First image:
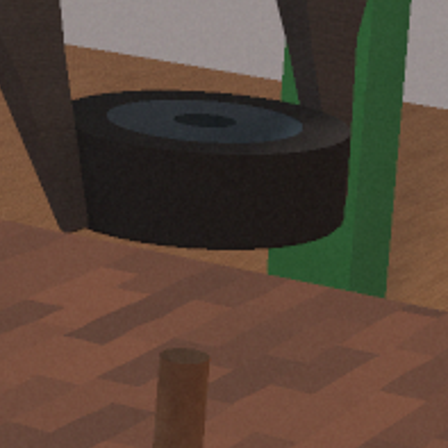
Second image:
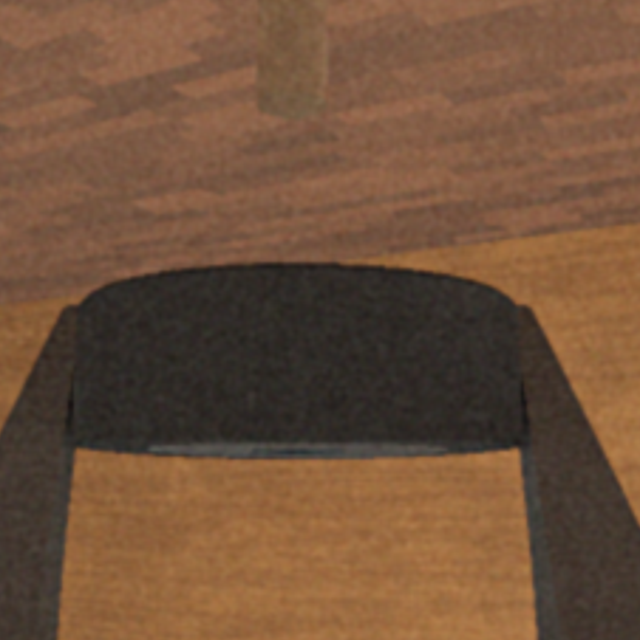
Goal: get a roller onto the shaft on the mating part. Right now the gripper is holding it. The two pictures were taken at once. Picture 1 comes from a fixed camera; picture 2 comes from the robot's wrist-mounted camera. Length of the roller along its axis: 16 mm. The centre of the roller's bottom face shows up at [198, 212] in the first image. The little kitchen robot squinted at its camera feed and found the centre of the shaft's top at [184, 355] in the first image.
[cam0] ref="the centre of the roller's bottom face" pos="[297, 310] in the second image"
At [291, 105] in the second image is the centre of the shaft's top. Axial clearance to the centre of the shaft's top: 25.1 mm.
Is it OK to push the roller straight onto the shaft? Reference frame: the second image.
Yes. It's lined up and straight, so guide it straight on.
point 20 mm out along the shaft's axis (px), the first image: [193, 242]
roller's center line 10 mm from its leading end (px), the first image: [202, 154]
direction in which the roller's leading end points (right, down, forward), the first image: [-0.08, 0.99, 0.12]
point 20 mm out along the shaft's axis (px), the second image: [291, 267]
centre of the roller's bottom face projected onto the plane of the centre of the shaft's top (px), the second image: [297, 104]
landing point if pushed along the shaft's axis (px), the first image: [187, 355]

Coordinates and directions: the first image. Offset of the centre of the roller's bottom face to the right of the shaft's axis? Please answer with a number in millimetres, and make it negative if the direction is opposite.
0
